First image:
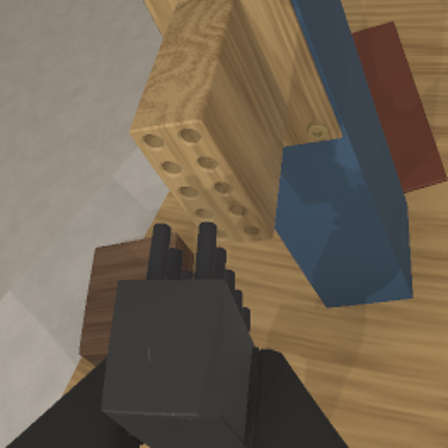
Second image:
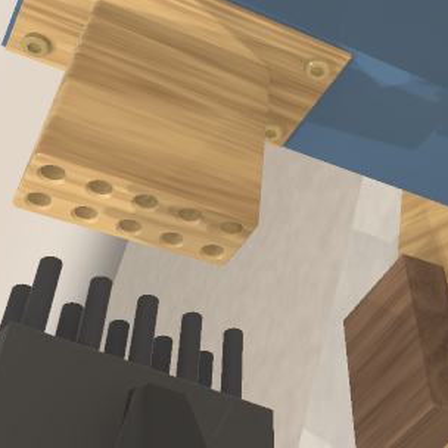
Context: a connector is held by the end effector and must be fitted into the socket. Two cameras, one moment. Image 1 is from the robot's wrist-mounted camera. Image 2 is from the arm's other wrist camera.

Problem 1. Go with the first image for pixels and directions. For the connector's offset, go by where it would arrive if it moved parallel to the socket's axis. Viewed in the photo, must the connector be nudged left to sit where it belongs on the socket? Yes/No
Yes
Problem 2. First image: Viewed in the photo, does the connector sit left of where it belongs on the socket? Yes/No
No
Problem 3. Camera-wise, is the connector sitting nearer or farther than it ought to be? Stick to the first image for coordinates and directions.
farther
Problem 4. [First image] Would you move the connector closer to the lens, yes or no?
Yes
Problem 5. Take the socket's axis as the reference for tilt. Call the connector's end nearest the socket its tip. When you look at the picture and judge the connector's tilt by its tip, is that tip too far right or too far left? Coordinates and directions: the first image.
The tip is too far left.
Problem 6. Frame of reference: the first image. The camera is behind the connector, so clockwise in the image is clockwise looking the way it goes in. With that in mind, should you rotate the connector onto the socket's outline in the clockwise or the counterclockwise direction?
Rotate it in the counterclockwise direction.
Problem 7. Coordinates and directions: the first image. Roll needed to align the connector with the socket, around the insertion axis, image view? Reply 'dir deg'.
ccw 12
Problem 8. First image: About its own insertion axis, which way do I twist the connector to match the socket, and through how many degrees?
Counterclockwise, through 12 degrees.
